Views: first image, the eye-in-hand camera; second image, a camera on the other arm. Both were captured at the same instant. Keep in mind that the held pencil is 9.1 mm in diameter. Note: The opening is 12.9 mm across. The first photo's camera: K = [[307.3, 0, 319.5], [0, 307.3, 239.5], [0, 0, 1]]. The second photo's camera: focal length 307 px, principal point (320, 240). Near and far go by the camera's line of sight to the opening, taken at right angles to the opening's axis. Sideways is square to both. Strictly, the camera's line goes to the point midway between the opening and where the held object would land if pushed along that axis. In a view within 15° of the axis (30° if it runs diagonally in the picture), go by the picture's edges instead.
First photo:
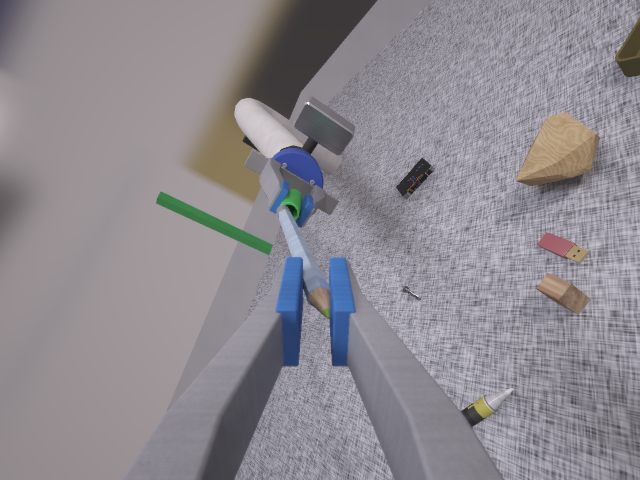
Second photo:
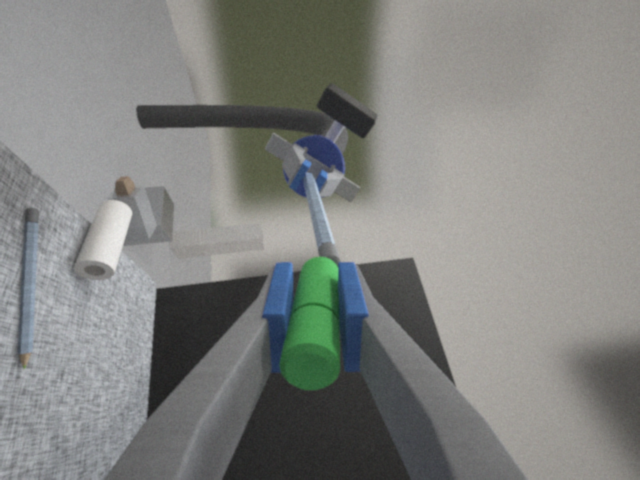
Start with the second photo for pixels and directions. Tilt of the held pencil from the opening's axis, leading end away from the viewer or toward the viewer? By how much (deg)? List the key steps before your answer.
Leading end at (331, 265)
50 mm back along its center line: (318, 217)
If it were straight, that would be at (332, 226)
The difference has a component of 8.6 px toward the viewer
At about 1.62 px/mm, that's 8.6 / 1.62 = 5.3 mm
Its rear end leans asin(5.3 / 50) = 6° that way, so its leading end points away from the viewer
Answer: Away, 6°
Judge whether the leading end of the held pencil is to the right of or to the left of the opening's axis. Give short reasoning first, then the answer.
Leading end at (331, 265), opening at (319, 273)
Gap along the axis ≈ 6.4 mm
Pushed straight in, it lands at (331, 272)
Its miss has a component of 11.0 px to the right
Scale that way ≈ 2.37 px/mm
Offset = 11.0 / 2.37 = 4.6 mm
Answer: Right
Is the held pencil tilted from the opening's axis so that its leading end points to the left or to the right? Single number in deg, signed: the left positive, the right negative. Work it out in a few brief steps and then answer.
Leading end at (331, 265)
50 mm back along its center line: (318, 217)
If it were straight, that would be at (332, 226)
The difference has a component of 14.6 px to the left
At about 1.71 px/mm, that's 14.6 / 1.71 = 8.5 mm
Its rear end leans asin(8.5 / 50) = 10° that way, so its leading end points to the right
Answer: -10
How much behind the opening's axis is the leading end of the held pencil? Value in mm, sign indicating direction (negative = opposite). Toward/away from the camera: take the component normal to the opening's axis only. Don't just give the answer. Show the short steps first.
The second photo: leading end at (331, 265), opening at (319, 273)
The first photo: leading end at (282, 210), opening at (288, 212)
Let g be the gap along the axis, d the offset away from the second photo's camera, and s the offset to the right in the second photo
s ≈ 4.6 mm
In the second photo it looks 4.2 mm out along the axis: 0.48 g - 0.88 d + 0.03 s = 4.2
In the first photo it looks 0.0 mm out along the axis: 0.27 g + 0.95 d - 0.15 s = 0.0
Solving: g = 6.4 mm, d = -1.1 mm
Answer: -1.1
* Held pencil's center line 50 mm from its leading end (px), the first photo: (291, 231)
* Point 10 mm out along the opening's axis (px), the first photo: (287, 216)
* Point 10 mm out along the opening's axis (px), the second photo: (321, 263)
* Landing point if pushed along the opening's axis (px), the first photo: (283, 208)
